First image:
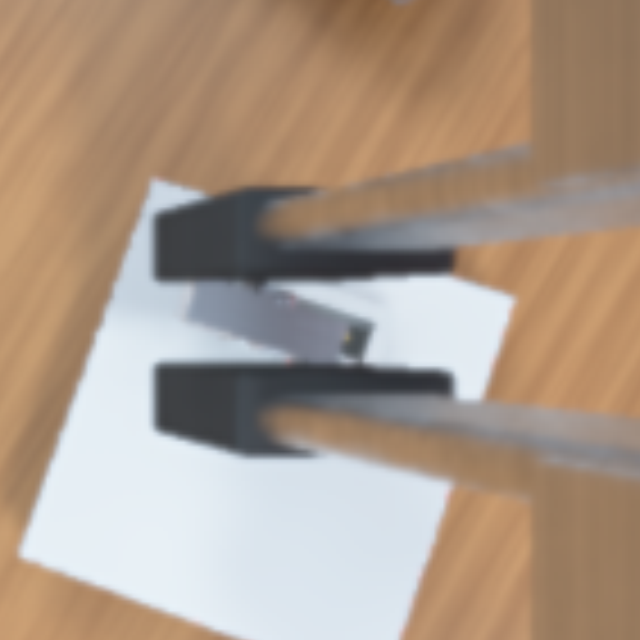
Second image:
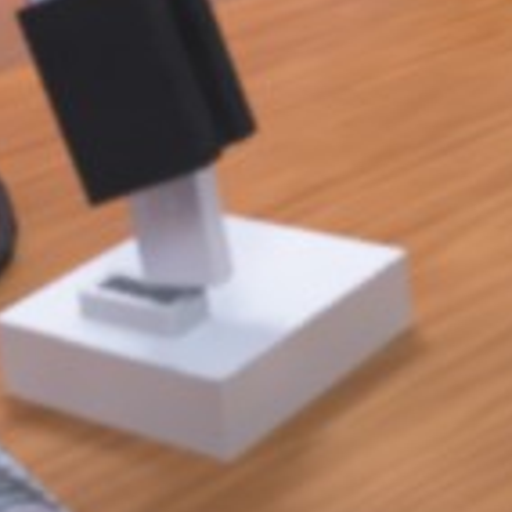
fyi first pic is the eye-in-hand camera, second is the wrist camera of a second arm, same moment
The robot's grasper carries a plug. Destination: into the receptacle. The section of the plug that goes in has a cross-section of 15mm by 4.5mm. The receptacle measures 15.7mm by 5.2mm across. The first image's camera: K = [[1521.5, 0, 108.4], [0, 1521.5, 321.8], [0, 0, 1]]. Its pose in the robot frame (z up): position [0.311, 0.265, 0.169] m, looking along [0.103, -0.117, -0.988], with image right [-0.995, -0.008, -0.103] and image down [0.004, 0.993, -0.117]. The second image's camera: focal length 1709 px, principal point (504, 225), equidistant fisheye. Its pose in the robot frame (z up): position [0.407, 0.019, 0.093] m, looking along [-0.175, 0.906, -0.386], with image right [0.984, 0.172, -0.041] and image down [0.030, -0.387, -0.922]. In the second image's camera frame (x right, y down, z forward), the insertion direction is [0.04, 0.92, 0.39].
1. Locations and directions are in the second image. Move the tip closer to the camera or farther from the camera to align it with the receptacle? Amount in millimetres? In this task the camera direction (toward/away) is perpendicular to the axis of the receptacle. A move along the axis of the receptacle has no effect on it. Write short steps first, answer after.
Tip at (190, 282), receptacle at (141, 289)
Gap along the axis ≈ 1.5 mm
Pushed straight in, it lands at (191, 291)
Its miss has a component of 8.4 px closer to the camera
Scale that way ≈ 2.62 px/mm
Offset = 8.4 / 2.62 = 3.2 mm
So: 3.2 mm farther
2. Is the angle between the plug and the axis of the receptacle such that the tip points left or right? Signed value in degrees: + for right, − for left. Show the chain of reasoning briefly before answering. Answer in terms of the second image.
Tip at (190, 282)
10 mm back along its center line: (177, 219)
If it were straight, that would be at (182, 222)
The difference has a component of 5.3 px left
At about 6.51 px/mm, that's 5.3 / 6.51 = 0.8 mm
Its rear end leans asin(0.8 / 10) = 5° that way, so its tip points right
So: +5
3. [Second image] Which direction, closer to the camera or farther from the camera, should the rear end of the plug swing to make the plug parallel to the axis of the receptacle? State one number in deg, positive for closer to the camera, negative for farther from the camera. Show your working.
Tip at (190, 282)
10 mm back along its center line: (177, 219)
If it were straight, that would be at (182, 222)
The difference has a component of 4.0 px farther from the camera
At about 2.44 px/mm, that's 4.0 / 2.44 = 1.6 mm
Its rear end leans asin(1.6 / 10) = 9° that way, so its tip points closer to the camera
So: +9
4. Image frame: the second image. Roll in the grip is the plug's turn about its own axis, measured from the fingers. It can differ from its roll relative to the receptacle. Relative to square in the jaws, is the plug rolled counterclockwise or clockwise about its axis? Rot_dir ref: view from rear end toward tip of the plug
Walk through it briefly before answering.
Across its tip, its midline runs from (154, 281) to (227, 282)
Square in the fingers, that would run from (146, 286) to (234, 277)
So it's rolled about 19° clockwise
So: Clockwise
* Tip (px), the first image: (237, 321)
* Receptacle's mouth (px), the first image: (307, 321)
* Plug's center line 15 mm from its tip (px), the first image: (253, 321)
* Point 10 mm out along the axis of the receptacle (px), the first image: (309, 311)
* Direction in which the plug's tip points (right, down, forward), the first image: [-0.04, 0.00, 1.00]
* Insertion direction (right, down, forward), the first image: [0.10, 0.12, 0.99]
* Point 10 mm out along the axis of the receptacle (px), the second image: (133, 230)
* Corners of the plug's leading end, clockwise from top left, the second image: (145, 286), (163, 277), (236, 278), (218, 287)
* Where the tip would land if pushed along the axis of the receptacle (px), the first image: (237, 323)
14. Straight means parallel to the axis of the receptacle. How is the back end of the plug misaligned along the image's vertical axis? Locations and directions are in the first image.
Tilted down
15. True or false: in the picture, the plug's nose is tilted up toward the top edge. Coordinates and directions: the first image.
True
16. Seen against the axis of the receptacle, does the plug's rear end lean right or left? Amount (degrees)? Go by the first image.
8° right
